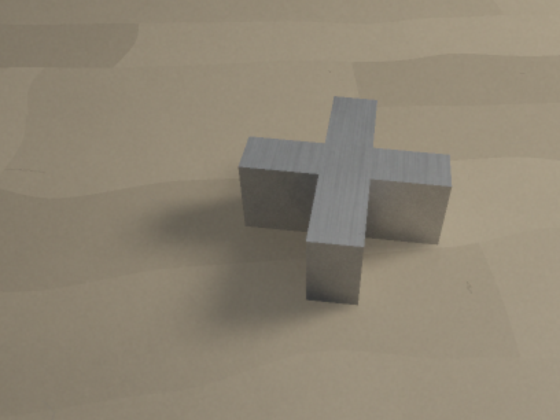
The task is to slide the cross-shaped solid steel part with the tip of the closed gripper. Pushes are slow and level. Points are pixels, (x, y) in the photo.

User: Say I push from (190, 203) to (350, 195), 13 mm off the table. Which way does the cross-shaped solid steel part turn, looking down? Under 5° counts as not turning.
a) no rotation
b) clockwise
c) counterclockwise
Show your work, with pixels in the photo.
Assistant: In the photo, it goes mostly right.
The center of mass is at (345, 191). Projected to the push's height, it's at (344, 195).
The push's line passes through the center of mass.
Pushing right, through the center of mass, slides it with almost no turn.
Answer: a
